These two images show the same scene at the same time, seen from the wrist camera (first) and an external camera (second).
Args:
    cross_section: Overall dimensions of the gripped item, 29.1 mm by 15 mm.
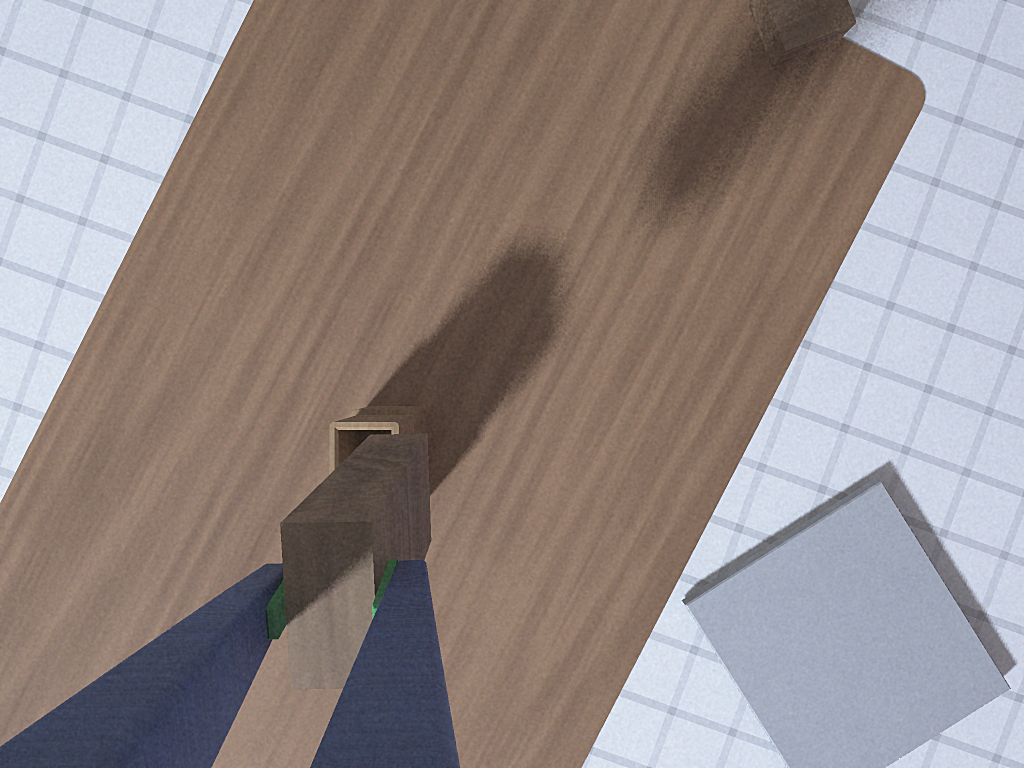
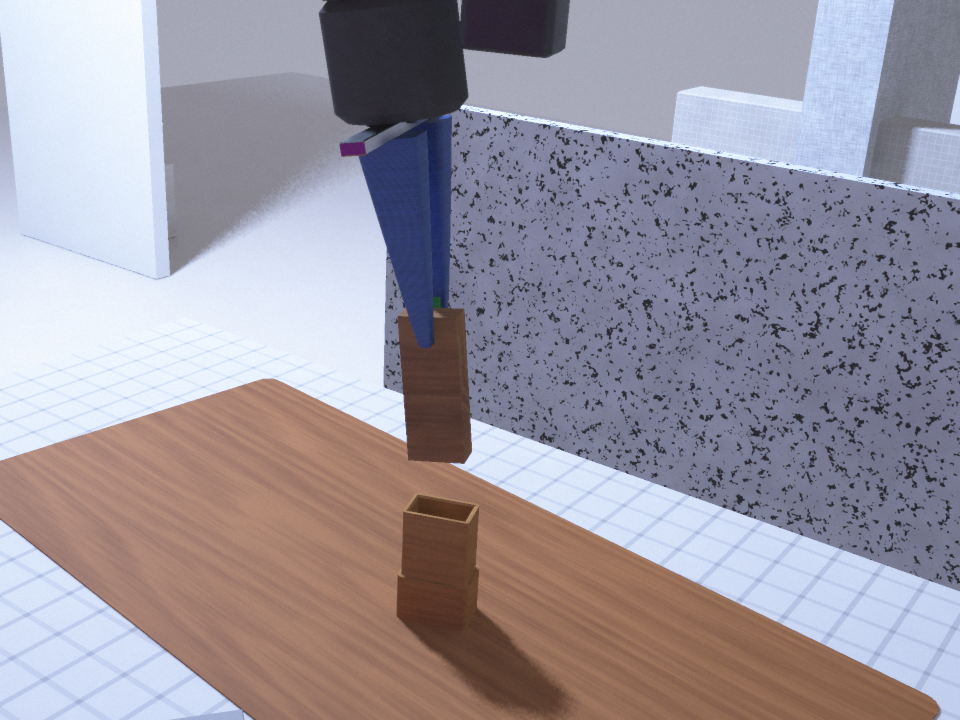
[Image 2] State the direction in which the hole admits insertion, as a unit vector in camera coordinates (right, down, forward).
[-0.05, 0.92, 0.38]
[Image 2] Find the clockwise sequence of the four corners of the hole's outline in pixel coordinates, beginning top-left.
[418, 495], [474, 505], [465, 520], [408, 510]
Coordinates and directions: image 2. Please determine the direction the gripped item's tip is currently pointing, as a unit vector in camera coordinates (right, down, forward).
[0.05, 0.94, 0.33]
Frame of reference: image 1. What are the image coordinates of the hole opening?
[364, 478]
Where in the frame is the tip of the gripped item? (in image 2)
[440, 455]
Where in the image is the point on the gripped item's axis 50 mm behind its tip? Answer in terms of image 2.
[434, 361]
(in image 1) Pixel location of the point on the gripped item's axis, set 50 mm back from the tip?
[361, 554]
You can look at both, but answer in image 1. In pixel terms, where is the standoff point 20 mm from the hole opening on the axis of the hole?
[351, 488]
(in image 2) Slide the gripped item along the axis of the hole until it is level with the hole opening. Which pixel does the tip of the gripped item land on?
[437, 524]
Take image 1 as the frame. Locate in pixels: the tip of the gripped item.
[401, 488]
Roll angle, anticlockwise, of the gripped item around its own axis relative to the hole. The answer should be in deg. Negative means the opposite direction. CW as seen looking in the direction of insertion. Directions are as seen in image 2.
1
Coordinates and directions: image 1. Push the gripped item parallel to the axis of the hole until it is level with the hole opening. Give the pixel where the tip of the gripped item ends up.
[418, 468]
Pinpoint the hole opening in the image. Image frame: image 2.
[441, 507]
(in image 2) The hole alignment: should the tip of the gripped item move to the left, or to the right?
right
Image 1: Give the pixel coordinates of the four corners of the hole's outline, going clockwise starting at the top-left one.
[337, 430], [390, 430], [391, 527], [338, 527]
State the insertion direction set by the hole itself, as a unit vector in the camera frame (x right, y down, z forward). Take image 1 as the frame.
[-0.01, -0.02, 1.00]
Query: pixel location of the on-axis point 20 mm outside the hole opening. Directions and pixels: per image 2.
[443, 474]
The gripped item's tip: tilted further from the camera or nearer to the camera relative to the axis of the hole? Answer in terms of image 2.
nearer
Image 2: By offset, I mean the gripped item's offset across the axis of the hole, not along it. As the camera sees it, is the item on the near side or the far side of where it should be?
the near side
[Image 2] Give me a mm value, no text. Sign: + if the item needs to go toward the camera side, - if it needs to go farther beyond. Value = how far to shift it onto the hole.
-17
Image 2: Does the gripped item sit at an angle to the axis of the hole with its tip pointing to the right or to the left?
right
